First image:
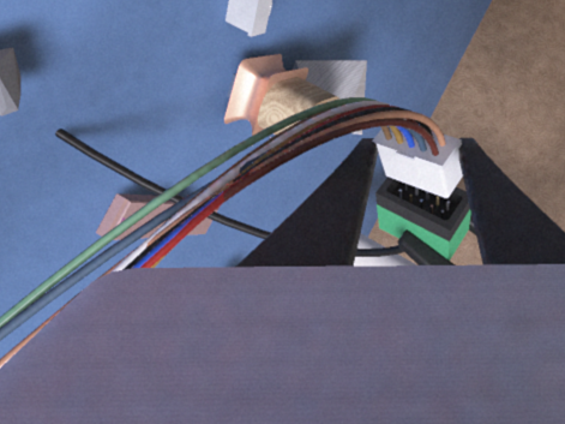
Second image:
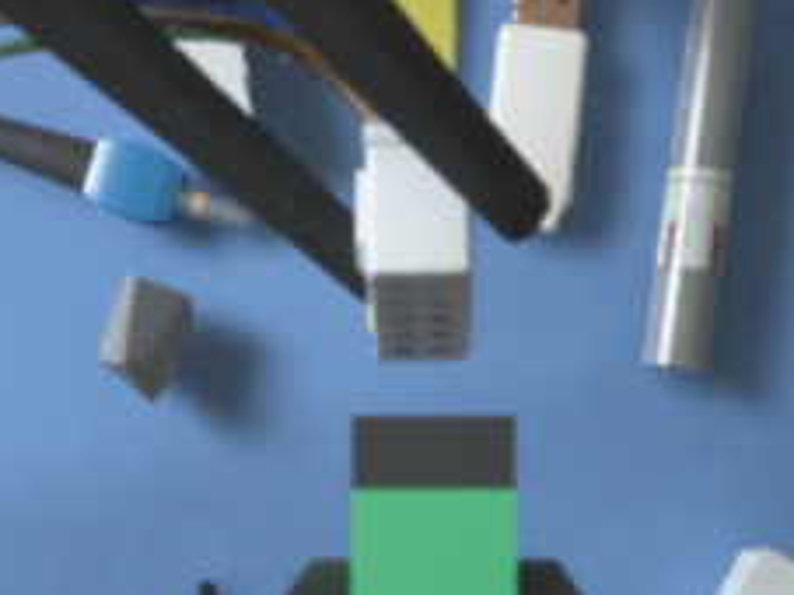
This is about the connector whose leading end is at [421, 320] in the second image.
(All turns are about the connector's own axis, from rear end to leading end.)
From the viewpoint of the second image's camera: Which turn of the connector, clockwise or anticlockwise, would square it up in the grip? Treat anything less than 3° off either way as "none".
Clockwise

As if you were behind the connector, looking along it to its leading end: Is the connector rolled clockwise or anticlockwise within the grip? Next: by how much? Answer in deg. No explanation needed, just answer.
31.5° clockwise

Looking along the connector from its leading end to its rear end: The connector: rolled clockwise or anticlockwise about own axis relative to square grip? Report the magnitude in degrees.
31.5° anticlockwise
